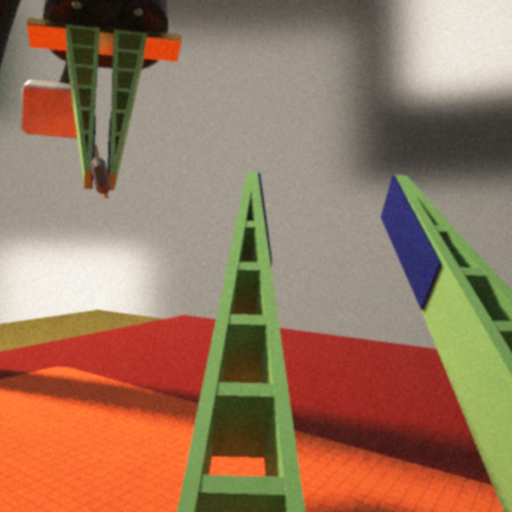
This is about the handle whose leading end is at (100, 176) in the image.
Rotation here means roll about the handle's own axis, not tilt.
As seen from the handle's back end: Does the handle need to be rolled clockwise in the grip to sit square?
No
